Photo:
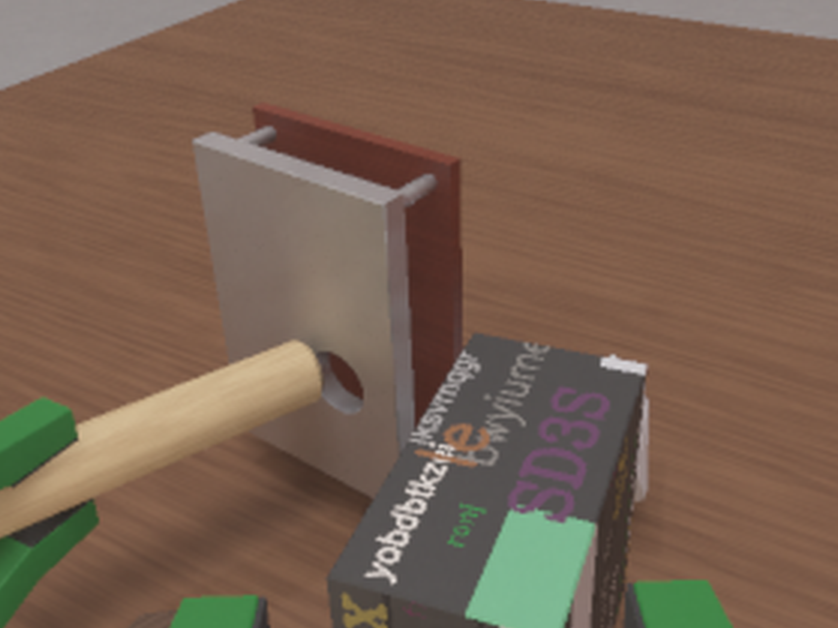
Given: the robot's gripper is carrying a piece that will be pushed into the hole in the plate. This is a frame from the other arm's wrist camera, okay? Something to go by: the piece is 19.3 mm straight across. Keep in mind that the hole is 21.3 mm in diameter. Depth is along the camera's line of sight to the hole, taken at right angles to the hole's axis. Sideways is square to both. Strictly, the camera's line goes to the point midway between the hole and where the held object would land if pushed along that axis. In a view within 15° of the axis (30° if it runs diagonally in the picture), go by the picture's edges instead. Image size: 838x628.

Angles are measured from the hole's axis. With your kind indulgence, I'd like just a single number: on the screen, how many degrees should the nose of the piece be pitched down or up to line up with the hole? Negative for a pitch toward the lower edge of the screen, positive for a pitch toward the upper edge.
+12°
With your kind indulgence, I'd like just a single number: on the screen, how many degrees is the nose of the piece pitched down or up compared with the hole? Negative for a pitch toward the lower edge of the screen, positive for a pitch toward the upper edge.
-12°
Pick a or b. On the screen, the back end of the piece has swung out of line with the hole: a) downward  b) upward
b
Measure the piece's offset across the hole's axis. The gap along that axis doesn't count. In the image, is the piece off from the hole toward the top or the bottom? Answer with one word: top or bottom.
top
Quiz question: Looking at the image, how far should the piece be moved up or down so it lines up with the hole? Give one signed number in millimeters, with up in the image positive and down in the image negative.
-8.0 mm
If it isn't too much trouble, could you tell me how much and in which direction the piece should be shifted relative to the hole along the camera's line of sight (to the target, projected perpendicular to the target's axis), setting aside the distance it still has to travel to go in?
3.6 mm toward the camera
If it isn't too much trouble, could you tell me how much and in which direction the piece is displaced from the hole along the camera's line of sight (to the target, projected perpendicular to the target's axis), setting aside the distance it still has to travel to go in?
3.6 mm away from the camera
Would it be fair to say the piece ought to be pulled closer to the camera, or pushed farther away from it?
pulled
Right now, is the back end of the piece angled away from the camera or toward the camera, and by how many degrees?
Away from the camera, 11 degrees
